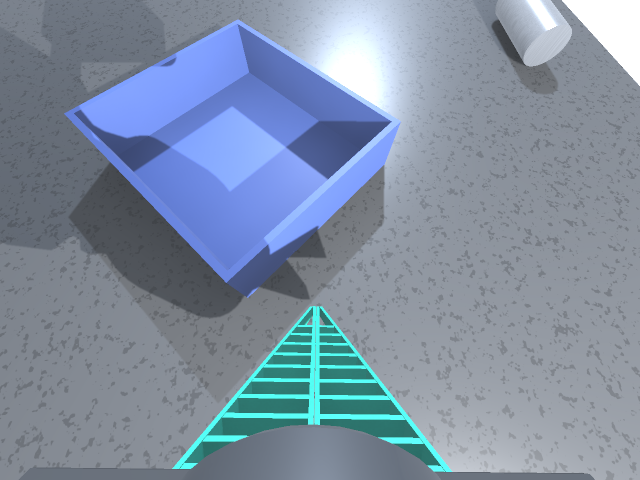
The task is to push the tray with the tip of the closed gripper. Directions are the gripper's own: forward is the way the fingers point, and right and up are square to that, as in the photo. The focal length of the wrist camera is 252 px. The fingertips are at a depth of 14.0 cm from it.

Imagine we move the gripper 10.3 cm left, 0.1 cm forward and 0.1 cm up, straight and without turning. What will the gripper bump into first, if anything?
Nothing
